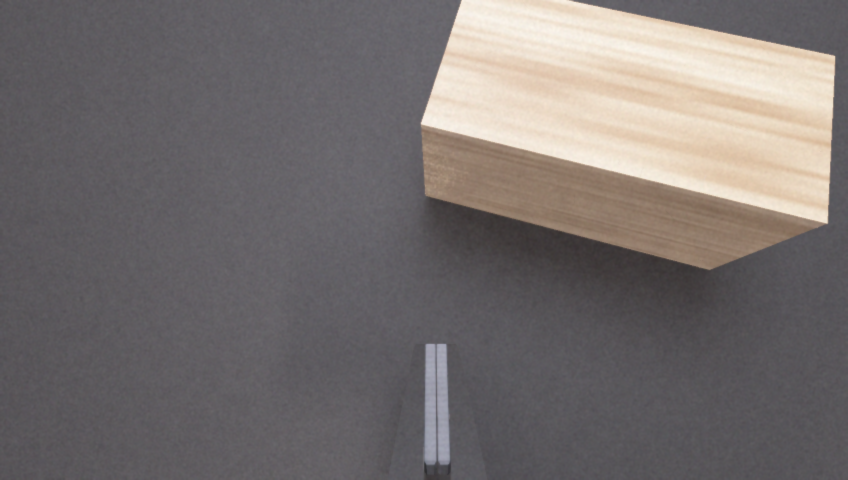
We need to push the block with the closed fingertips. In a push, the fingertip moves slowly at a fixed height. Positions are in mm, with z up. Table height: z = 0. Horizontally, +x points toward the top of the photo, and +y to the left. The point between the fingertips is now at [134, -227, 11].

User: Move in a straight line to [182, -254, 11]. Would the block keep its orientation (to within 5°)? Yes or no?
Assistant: No

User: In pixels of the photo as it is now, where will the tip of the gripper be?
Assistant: [542, 152]

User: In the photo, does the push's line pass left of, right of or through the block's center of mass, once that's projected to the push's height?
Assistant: Left of it
